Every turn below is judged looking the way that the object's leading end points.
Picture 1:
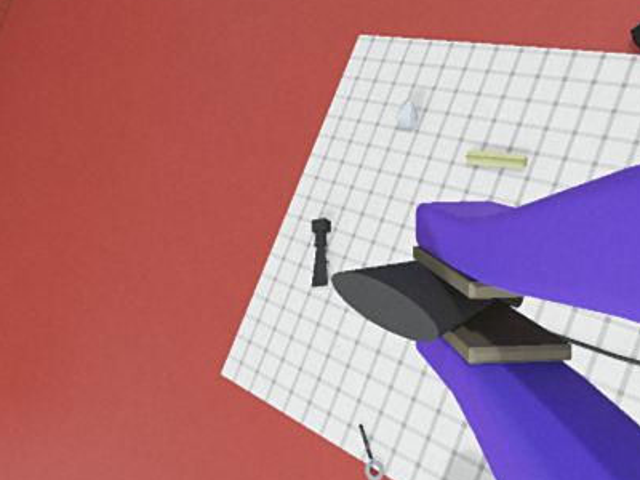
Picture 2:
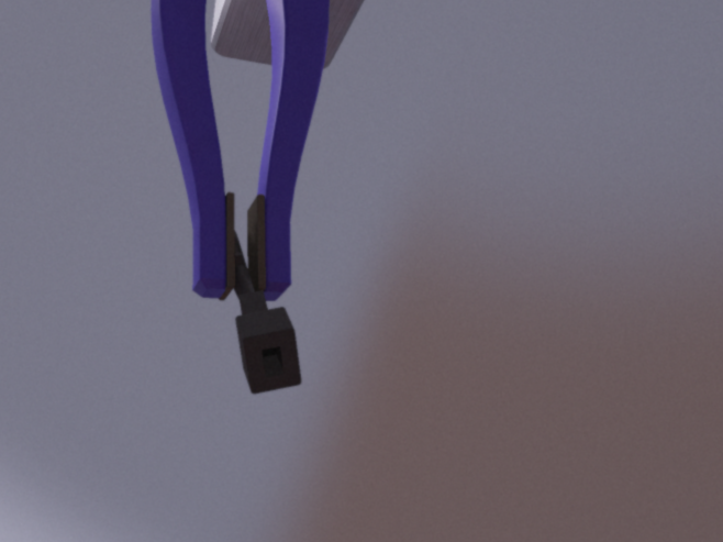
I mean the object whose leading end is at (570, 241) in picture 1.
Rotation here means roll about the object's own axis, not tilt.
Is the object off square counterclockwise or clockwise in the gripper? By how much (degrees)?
clockwise, 15.8°

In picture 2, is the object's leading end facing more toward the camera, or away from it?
toward

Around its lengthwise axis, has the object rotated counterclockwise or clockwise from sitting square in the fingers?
clockwise
